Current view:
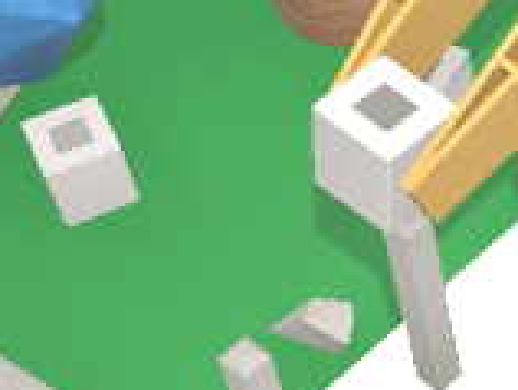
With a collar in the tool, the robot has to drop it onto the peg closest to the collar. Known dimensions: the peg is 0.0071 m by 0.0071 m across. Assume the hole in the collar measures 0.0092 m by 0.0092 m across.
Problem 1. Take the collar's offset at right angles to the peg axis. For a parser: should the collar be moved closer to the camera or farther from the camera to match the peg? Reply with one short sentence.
It should be moved farther from the camera.

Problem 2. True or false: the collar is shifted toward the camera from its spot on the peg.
True

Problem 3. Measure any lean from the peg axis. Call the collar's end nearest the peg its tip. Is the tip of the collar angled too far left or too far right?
Too far left

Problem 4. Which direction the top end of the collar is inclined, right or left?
It is inclined to the right.

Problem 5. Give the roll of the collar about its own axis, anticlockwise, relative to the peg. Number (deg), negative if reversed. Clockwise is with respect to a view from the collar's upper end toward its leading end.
3

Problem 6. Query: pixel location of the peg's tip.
(405, 215)

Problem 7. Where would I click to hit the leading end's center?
(384, 181)

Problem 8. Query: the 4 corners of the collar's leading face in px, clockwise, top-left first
(312, 181), (381, 129), (456, 181), (387, 235)

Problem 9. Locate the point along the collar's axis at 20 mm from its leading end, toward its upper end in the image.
(385, 109)

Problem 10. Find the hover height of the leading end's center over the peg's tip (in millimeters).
13.8 mm

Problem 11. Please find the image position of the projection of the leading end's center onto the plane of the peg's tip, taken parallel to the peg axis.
(394, 224)
